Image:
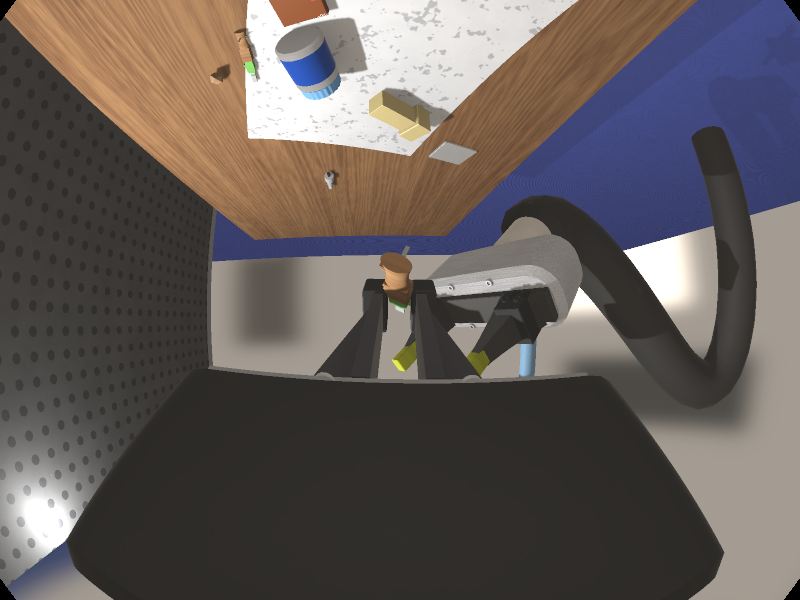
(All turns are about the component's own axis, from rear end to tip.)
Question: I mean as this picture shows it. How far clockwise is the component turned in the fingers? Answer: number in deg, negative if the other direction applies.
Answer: 23.3
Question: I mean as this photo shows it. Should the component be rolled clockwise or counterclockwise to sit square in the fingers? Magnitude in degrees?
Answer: counterclockwise, 23.3°
